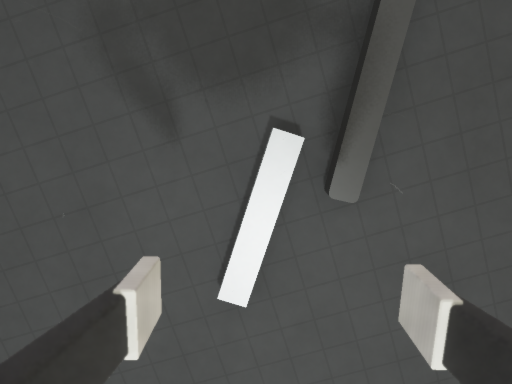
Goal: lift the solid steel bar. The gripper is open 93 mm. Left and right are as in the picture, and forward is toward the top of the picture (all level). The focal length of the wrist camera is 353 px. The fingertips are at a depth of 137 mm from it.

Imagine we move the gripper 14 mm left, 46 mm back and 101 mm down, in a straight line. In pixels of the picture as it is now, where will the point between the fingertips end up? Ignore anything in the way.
(251, 282)

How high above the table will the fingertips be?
33 mm

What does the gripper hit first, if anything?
Nothing
